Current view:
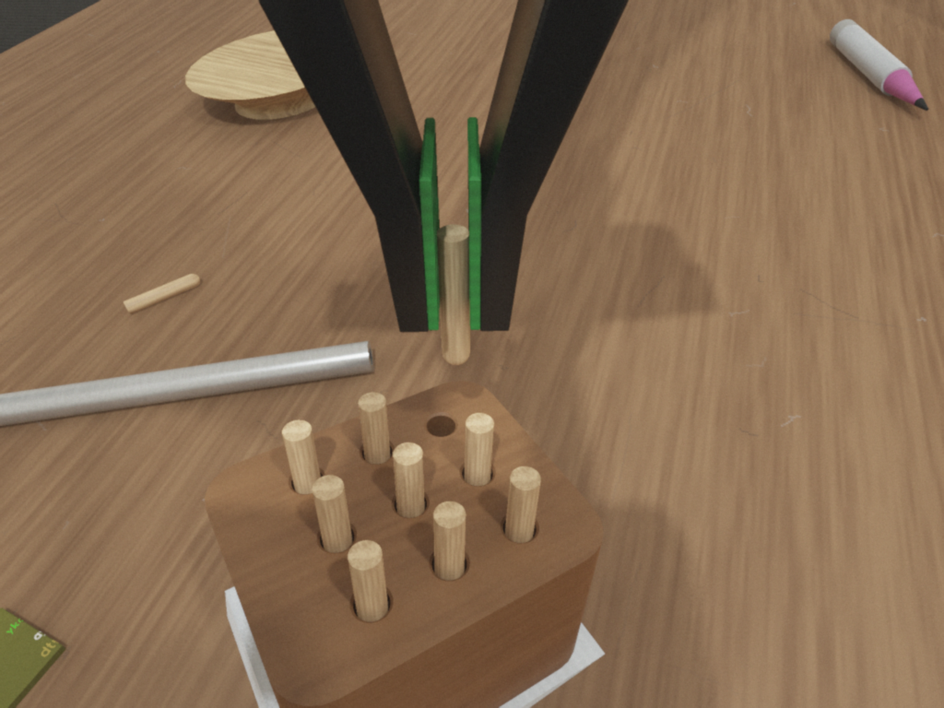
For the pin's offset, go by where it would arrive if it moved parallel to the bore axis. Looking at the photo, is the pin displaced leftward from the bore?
No

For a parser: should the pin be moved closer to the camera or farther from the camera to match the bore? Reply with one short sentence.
It should be moved farther from the camera.

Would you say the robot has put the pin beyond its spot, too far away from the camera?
No

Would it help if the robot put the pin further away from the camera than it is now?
Yes

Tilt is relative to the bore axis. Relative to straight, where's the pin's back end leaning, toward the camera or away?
It's leaning toward the camera.

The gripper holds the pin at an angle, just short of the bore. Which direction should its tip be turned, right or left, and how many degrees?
Left, 2 degrees

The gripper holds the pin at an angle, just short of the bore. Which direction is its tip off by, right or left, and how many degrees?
Right, 2 degrees

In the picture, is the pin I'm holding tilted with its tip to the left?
No
